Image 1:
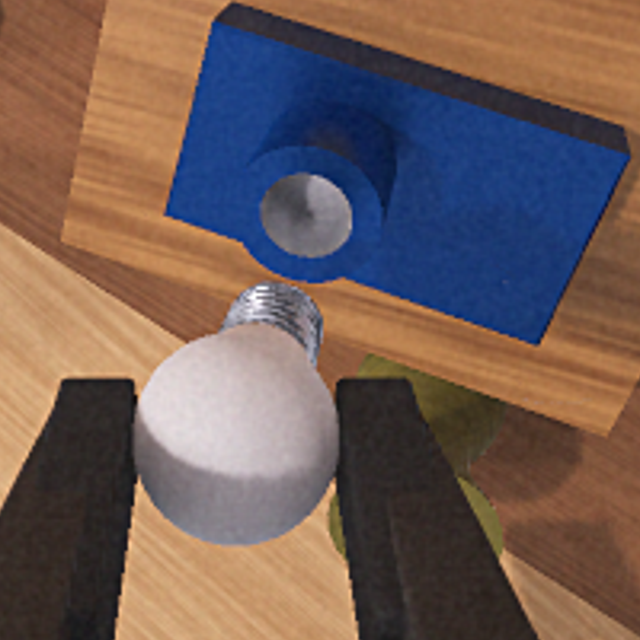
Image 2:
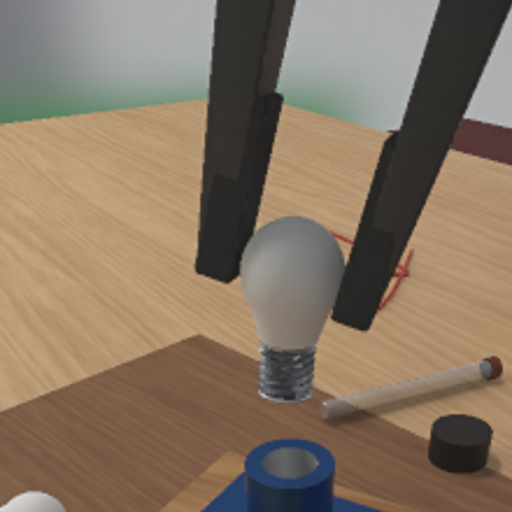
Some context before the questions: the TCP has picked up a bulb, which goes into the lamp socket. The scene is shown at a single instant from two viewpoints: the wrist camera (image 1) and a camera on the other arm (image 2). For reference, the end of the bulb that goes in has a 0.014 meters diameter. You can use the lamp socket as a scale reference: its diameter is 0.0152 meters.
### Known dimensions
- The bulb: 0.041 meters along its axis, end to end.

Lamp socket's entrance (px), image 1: (305, 216)
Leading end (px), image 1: (276, 322)
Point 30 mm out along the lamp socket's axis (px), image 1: (265, 313)
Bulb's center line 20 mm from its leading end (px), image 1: (250, 395)
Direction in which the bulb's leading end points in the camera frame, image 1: [0.20, -0.31, 0.93]
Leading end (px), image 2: (284, 393)
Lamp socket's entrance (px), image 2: (289, 462)
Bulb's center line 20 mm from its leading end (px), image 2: (290, 313)
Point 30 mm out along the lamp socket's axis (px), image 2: (288, 362)
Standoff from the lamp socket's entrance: 24.1 mm
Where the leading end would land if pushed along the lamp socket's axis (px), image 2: (285, 473)
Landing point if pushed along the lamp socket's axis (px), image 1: (306, 244)
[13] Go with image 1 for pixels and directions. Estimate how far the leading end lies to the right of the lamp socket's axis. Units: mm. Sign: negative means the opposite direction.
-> 1.8
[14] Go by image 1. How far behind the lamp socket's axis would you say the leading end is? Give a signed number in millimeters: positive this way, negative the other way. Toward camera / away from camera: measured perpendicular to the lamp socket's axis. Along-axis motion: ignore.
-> 4.9
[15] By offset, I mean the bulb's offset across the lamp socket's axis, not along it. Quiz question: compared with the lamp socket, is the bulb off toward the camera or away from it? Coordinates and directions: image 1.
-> Away from it
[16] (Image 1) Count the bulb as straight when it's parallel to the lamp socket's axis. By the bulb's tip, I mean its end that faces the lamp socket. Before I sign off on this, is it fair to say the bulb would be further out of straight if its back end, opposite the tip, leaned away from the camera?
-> No
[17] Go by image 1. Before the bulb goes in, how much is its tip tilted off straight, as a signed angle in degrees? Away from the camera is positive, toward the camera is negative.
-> +7°
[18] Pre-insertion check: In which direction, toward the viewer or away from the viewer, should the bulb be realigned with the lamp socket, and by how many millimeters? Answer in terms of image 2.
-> Away from the viewer, 5.1 mm
